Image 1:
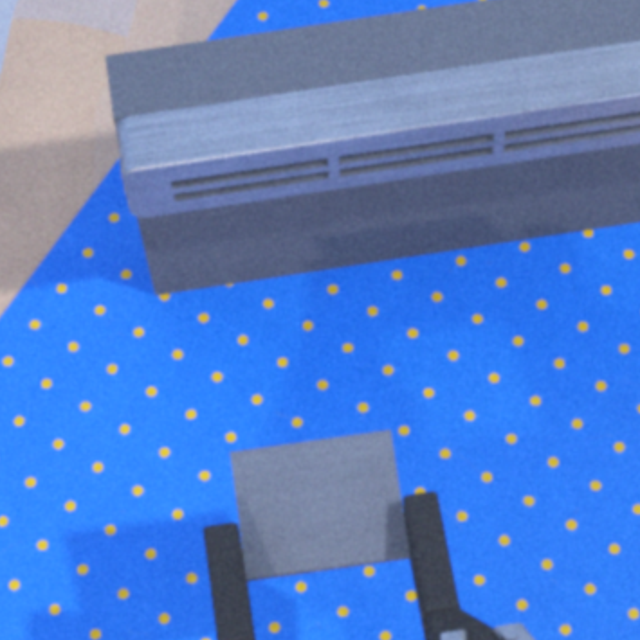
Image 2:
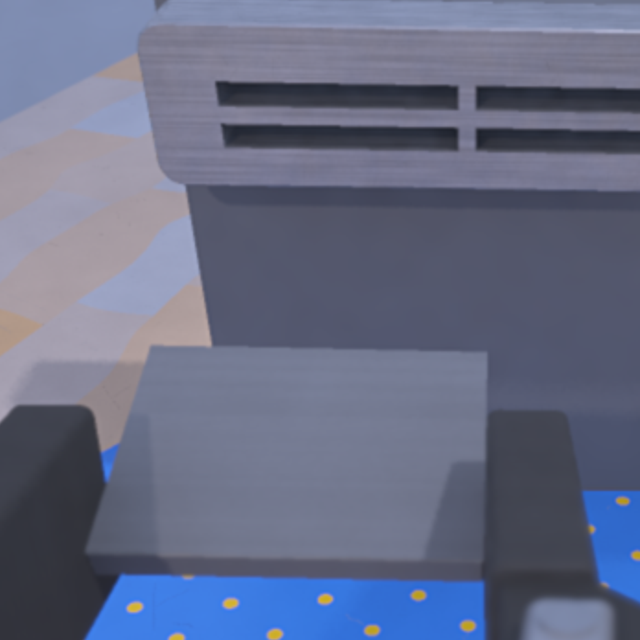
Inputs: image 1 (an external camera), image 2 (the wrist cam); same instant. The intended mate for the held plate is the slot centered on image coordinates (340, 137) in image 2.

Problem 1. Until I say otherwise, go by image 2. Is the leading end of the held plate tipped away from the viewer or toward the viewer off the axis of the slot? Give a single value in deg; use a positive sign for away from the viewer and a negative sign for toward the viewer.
-10
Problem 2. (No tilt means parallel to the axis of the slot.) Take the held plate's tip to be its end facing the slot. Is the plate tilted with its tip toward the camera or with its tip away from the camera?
It's tilted 10° with its tip toward the camera.
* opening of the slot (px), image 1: (251, 186)
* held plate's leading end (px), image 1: (310, 441)
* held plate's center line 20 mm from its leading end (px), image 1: (320, 512)
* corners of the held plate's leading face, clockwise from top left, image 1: (229, 451), (391, 429), (390, 432), (230, 454)
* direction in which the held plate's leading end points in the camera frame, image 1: [-0.14, -0.96, 0.25]
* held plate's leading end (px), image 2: (320, 359)
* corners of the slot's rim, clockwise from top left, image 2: (220, 123), (459, 127), (458, 151), (224, 148)
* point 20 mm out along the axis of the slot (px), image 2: (330, 178)
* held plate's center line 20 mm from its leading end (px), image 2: (303, 467)
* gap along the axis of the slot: 82.2 mm
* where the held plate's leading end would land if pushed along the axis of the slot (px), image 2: (367, 138)
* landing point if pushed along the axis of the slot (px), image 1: (269, 183)
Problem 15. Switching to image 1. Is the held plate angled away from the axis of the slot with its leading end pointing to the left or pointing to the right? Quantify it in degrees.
1° right
